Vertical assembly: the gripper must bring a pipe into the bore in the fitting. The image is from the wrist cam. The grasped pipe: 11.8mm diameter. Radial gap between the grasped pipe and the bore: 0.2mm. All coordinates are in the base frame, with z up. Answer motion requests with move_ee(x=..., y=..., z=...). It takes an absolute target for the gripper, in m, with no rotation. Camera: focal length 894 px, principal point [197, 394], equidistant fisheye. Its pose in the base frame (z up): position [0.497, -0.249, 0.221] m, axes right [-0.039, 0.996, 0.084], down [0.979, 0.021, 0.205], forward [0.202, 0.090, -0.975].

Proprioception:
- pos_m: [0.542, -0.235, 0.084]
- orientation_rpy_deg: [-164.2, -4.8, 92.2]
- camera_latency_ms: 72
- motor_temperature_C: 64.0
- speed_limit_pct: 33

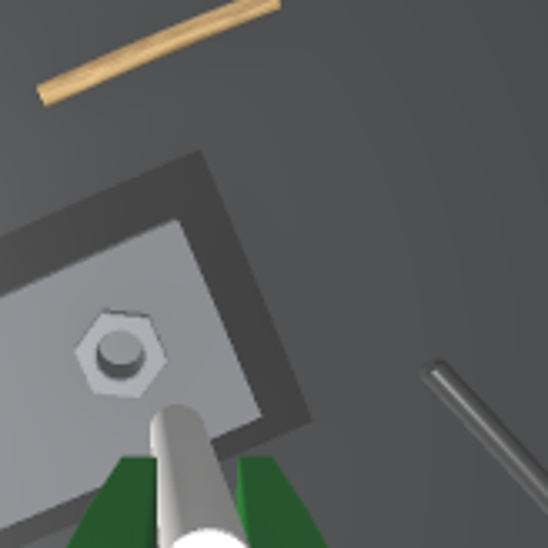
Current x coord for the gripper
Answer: 0.542 m
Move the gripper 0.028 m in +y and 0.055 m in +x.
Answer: move_ee(x=0.597, y=-0.207, z=0.084)
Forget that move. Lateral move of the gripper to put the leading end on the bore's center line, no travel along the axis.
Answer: move_ee(x=0.532, y=-0.247, z=0.084)
